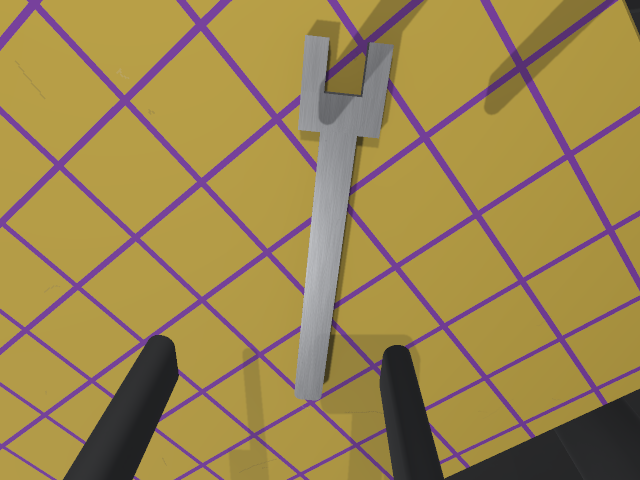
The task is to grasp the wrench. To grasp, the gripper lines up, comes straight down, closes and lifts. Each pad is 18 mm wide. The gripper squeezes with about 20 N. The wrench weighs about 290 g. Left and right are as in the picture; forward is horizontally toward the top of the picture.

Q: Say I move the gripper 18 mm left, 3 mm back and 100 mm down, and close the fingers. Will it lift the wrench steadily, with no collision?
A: No.
